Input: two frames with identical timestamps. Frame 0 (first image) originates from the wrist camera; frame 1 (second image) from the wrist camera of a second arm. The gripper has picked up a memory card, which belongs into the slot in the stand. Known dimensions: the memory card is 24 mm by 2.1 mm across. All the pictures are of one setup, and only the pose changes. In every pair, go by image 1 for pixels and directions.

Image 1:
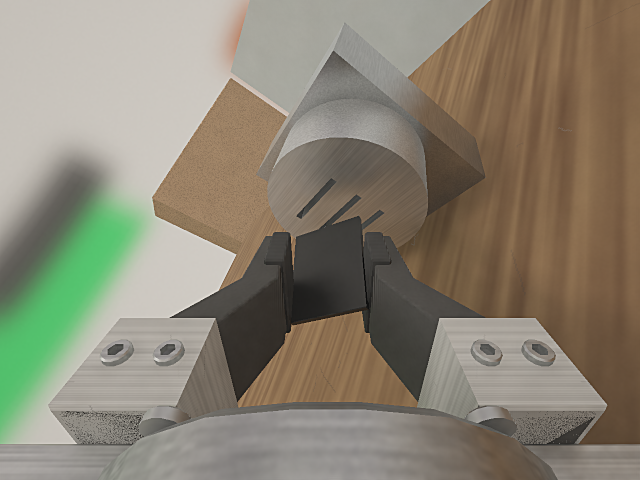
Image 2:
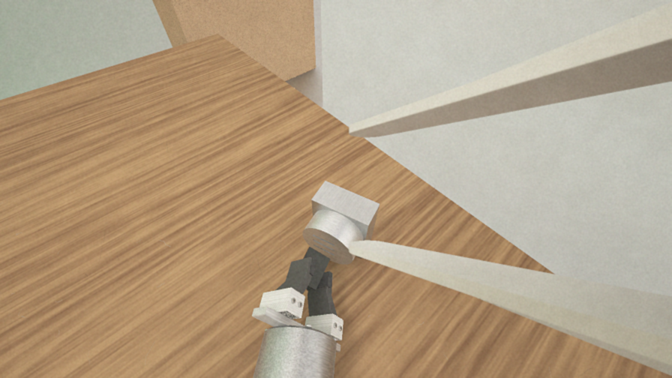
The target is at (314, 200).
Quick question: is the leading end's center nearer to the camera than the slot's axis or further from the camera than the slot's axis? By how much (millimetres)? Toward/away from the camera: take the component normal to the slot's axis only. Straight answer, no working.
Further, 1 mm

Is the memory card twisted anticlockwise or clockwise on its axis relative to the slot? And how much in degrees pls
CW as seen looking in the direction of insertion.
Clockwise, 29°

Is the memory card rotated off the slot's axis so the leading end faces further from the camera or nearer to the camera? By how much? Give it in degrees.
0°

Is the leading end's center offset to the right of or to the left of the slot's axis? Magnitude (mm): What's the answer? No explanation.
Right, 7 mm

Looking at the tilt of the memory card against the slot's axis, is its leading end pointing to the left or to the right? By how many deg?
Left, 9°
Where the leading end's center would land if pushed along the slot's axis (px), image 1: (332, 206)
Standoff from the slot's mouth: 11 mm

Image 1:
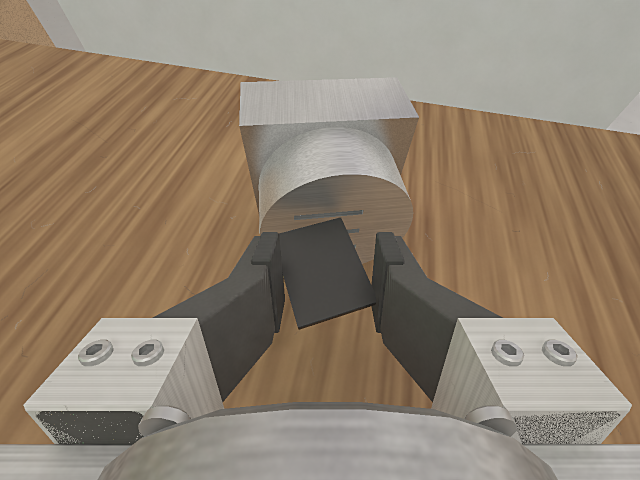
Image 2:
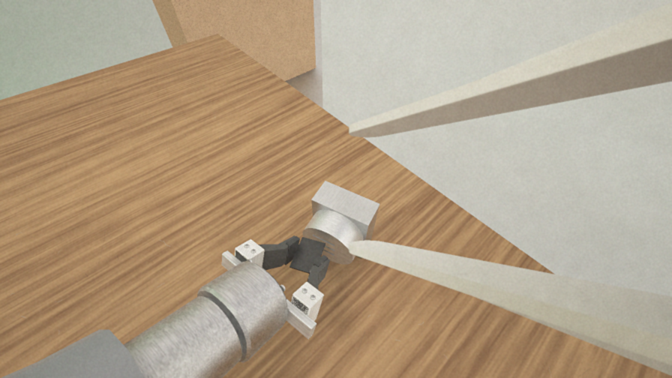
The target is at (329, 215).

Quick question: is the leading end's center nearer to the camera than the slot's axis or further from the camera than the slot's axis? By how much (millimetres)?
Nearer, 1 mm

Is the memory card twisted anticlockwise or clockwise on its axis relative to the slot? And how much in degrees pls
Anticlockwise, 2°

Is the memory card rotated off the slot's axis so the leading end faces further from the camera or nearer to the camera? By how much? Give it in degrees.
Nearer, 3°

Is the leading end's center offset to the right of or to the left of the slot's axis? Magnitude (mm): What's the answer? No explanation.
Left, 8 mm

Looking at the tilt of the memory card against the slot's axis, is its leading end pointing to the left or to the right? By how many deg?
Left, 10°
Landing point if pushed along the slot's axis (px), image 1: (305, 217)
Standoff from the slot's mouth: 5 mm

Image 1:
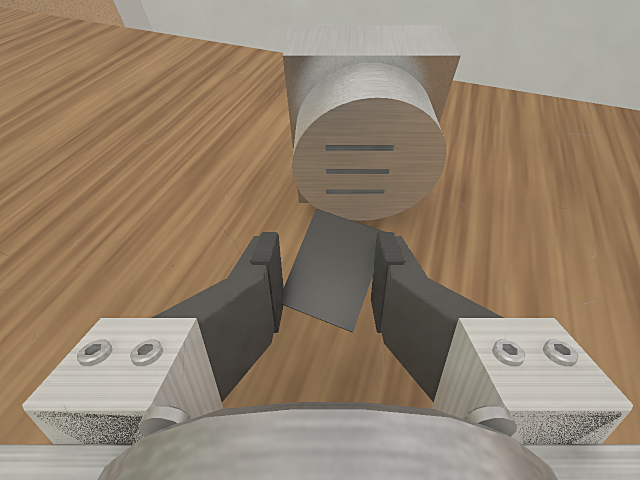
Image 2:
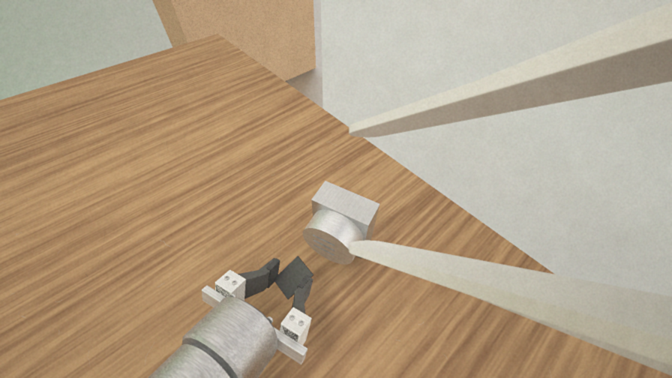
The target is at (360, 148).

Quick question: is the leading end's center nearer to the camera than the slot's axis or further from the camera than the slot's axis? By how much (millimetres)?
Further, 7 mm

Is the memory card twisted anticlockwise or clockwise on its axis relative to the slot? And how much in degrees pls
0°

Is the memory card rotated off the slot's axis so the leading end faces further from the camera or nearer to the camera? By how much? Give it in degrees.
Nearer, 21°

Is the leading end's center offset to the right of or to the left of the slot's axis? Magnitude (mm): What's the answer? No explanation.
Left, 5 mm

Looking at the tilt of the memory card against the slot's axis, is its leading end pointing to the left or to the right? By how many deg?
Right, 24°
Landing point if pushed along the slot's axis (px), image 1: (347, 165)
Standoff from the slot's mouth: 27 mm

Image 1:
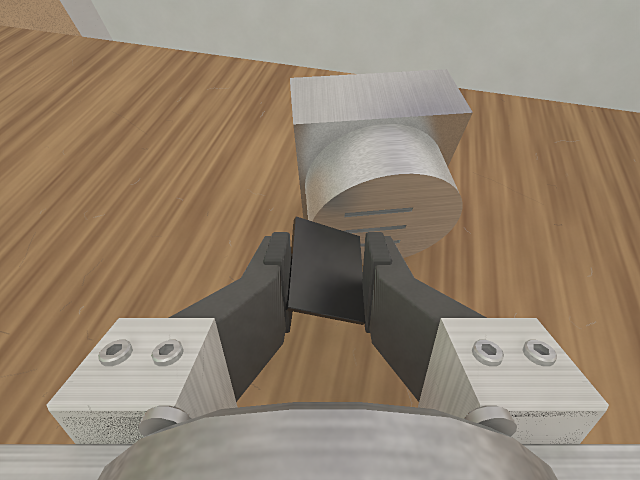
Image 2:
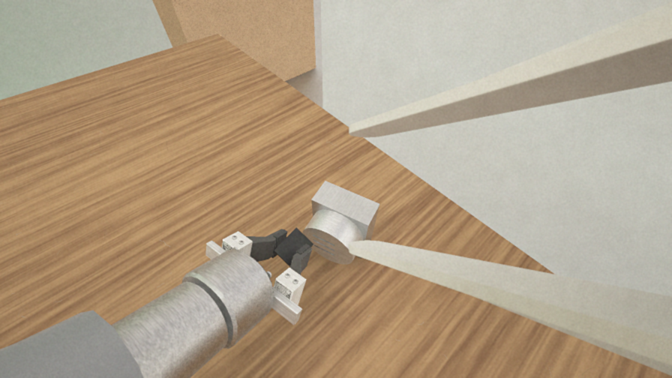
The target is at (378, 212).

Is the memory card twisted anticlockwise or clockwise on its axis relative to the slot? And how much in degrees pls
Clockwise, 26°

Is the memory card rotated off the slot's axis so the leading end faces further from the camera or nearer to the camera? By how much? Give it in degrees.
Further, 6°

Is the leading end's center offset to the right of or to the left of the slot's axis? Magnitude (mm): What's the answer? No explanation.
Left, 18 mm

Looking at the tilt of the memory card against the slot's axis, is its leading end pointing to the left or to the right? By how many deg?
Right, 5°
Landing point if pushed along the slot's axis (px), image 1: (326, 217)
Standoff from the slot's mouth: 5 mm

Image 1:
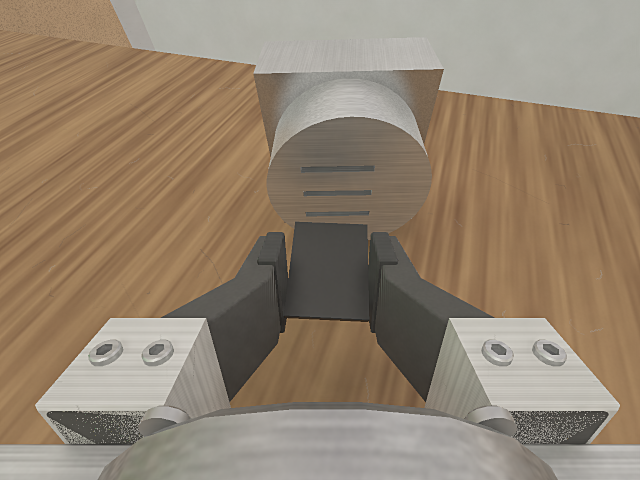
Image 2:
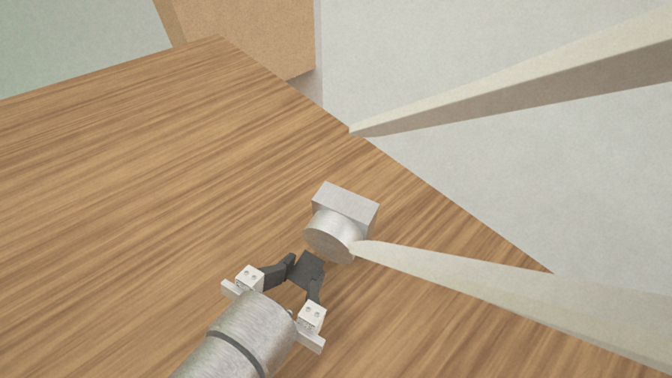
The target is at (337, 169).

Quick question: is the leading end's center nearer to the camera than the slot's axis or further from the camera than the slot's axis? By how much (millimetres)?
Further, 13 mm

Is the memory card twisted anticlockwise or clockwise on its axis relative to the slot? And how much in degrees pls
Clockwise, 1°

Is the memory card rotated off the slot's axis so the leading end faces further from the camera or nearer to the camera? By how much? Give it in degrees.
Nearer, 8°

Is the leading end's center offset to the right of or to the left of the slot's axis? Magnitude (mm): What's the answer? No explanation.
Left, 2 mm

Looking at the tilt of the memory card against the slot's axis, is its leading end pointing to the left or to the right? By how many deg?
Right, 3°
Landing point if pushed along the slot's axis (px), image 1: (330, 197)
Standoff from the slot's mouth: 13 mm
